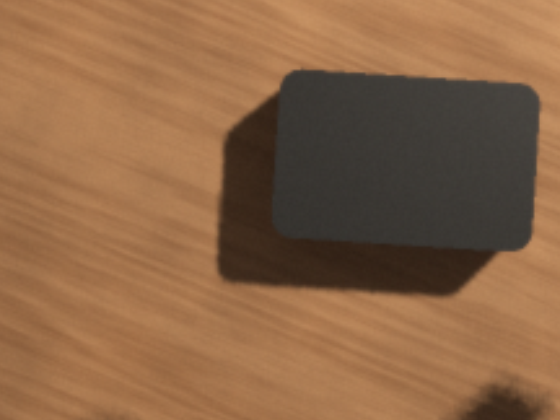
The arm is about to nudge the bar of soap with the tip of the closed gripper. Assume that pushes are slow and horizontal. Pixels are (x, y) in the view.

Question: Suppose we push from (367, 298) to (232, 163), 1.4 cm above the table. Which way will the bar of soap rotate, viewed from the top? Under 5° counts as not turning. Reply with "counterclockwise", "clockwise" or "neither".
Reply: clockwise
